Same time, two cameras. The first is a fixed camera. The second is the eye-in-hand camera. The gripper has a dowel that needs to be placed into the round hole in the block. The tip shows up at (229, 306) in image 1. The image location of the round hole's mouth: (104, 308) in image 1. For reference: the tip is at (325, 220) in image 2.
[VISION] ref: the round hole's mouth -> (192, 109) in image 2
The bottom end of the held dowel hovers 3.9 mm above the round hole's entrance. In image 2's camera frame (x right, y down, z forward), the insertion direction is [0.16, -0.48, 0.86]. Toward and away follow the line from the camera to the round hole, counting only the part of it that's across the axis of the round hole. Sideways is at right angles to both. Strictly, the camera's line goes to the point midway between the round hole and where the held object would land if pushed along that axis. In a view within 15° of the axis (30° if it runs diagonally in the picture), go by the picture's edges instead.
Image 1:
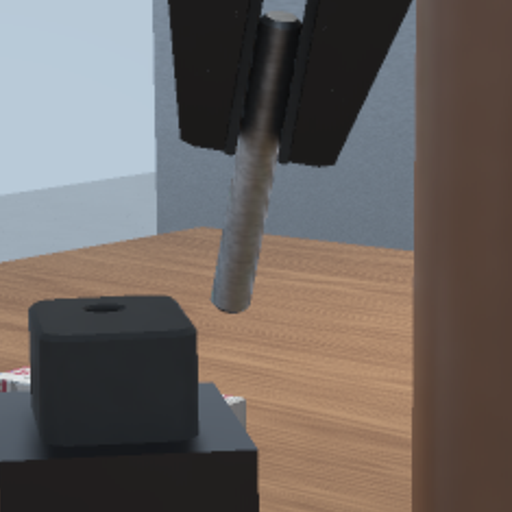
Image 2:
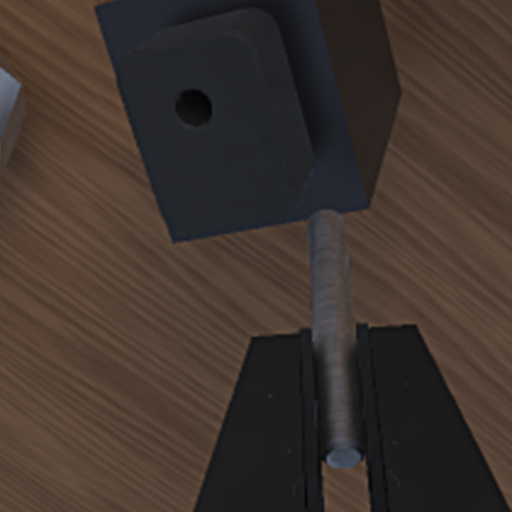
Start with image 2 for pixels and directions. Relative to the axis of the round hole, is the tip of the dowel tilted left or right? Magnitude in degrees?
Left, 18°
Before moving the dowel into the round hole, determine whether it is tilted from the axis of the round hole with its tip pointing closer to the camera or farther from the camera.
Closer
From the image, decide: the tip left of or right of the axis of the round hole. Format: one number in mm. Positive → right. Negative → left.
32.5
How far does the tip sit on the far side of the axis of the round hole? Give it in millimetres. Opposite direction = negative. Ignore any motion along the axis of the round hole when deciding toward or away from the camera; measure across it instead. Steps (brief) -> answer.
Image 2: tip at (325, 220), round hole at (192, 109)
Image 1: tip at (229, 306), round hole at (104, 308)
Let g be the gap along the axis, d the offset away from image 2's camera, and s the offset to the right in image 2
s ≈ 32.5 mm
In image 2 it looks -1.4 mm out along the axis: 0.42 g + 0.89 d - 0.2 s = -1.4
In image 1 it looks -0.4 mm out along the axis: 0.98 g - 0.14 d - 0.12 s = -0.4
Solving: g = 4.1 mm, d = 3.8 mm
=> 3.8
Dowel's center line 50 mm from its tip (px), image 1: (277, 42)
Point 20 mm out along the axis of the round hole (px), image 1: (101, 203)
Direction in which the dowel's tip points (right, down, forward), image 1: [-0.10, 0.86, 0.51]
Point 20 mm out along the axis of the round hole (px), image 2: (159, 145)
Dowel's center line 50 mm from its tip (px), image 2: (341, 433)
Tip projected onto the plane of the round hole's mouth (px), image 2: (328, 212)
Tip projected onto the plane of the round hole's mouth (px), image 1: (229, 328)
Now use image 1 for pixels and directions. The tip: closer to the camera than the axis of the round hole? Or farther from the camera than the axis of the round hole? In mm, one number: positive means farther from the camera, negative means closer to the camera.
-23.2
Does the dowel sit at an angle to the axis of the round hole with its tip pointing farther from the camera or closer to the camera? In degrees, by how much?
Farther, 17°
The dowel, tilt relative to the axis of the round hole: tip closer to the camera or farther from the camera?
Farther
